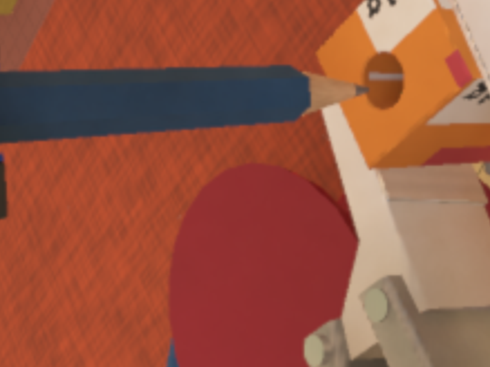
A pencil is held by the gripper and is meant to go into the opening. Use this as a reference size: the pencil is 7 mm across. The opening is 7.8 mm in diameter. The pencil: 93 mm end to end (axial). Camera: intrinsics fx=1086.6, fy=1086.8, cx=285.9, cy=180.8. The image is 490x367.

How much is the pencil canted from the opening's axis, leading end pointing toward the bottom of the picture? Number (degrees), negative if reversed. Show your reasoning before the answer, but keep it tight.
Leading end at [367, 89]
50 mm back along its center line: [49, 105]
If it were straight, that would be at [23, 88]
The difference has a component of 16.2 px toward the bottom of the picture
At about 9.83 px/mm, that's 16.2 / 9.83 = 1.6 mm
Its tail end leans asin(1.6 / 50) = 2° that way, so its leading end points toward the top of the picture
Final answer: -2
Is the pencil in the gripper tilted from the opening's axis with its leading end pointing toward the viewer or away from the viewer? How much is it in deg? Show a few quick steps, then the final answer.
If it were straight, the pencil would be seen about 45° from end-on
It's seen about 40° from end-on
Its tail end leans 45 - 40 = 5° toward the viewer, so its leading end points away from the viewer
Final answer: away, 5°
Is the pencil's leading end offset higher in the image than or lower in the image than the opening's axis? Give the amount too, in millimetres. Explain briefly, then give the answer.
Leading end at [367, 89], opening at [381, 80]
Gap along the axis ≈ 2.5 mm
Pushed straight in, it lands at [380, 89]
Its miss has a component of 9.3 px toward the bottom of the picture
Scale that way ≈ 7.46 px/mm
Offset = 9.3 / 7.46 = 1.2 mm
Final answer: lower, 1.2 mm
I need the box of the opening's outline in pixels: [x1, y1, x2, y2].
[361, 51, 402, 109]
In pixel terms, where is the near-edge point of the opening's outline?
[402, 80]
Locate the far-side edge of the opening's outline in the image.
[361, 80]
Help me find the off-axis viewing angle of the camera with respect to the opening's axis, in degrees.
45°
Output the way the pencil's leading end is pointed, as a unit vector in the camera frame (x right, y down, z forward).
[0.69, -0.09, 0.72]
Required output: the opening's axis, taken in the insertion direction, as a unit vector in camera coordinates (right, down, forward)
[0.76, -0.05, 0.64]
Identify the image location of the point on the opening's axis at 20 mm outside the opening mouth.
[266, 79]
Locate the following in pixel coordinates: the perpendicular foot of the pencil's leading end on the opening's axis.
[368, 80]
